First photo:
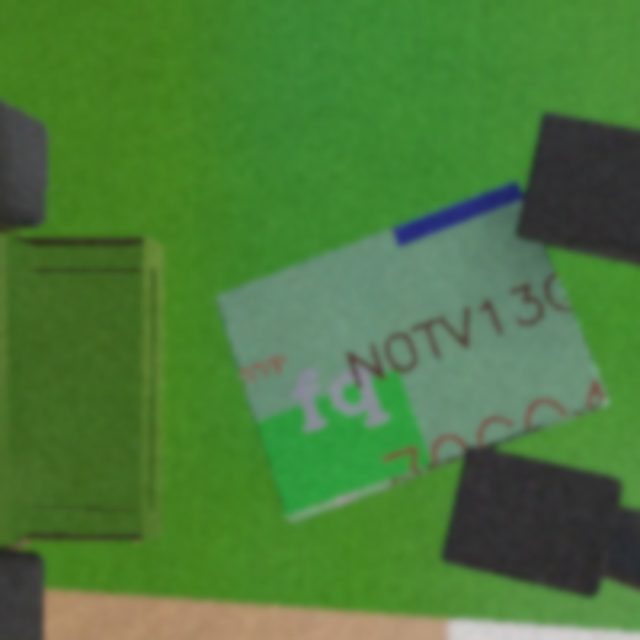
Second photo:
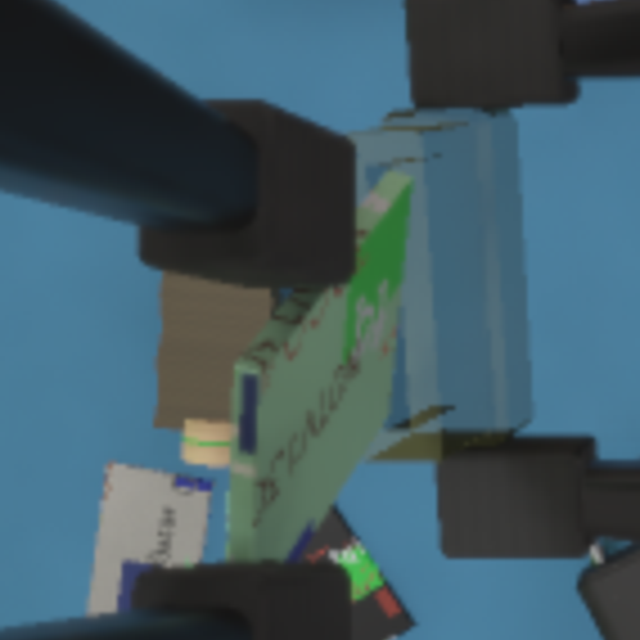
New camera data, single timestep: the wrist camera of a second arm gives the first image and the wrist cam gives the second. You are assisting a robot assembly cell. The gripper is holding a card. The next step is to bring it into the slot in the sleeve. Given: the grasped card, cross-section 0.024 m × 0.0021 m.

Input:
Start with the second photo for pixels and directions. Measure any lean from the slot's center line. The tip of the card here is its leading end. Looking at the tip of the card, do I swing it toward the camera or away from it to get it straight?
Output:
Away

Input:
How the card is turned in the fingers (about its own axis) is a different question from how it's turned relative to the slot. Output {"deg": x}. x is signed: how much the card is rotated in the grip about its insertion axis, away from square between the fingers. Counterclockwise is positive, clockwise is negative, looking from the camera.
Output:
{"deg": -17.0}

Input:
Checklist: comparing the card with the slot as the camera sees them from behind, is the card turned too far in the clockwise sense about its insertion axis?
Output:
Yes

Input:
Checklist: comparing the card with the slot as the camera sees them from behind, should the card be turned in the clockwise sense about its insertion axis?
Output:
No

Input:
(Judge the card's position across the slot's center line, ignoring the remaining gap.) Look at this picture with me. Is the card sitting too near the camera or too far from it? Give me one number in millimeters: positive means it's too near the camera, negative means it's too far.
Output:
+5 mm

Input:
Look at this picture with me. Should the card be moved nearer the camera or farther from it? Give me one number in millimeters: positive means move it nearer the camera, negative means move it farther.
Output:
-5 mm

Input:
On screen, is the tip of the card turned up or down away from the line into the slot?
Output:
up

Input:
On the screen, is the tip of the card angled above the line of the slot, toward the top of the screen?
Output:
Yes
